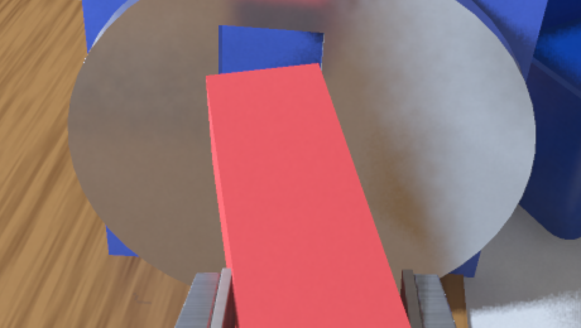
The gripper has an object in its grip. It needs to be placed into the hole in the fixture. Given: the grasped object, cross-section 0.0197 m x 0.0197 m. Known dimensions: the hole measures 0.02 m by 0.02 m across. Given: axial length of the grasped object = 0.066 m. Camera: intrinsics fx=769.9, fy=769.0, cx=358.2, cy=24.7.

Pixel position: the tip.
(264, 111)
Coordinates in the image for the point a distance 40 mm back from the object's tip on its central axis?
(305, 291)
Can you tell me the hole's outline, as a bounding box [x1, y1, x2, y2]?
[218, 24, 324, 115]
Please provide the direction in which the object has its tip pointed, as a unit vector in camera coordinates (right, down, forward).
[-0.24, -0.54, 0.81]
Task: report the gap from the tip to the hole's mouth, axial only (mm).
12.5 mm
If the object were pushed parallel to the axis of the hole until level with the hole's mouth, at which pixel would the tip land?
(269, 71)
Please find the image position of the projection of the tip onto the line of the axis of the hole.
(263, 111)
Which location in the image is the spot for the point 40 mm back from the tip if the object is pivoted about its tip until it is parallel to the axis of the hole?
(238, 293)
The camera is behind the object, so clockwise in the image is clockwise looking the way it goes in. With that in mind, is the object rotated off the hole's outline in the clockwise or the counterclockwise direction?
It's rotated off in the counterclockwise direction.
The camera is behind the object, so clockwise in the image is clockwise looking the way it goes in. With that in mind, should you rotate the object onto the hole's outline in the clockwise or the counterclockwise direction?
Rotate it in the clockwise direction.
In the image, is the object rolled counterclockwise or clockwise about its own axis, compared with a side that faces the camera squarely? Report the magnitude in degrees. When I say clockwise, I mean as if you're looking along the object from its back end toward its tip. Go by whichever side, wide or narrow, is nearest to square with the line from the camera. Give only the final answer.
clockwise, 9°
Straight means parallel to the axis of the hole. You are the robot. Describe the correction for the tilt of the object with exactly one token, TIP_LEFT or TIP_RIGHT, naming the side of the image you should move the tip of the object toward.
TIP_RIGHT
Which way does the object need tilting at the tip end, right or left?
Right
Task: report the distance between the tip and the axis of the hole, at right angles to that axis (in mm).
0.0 mm
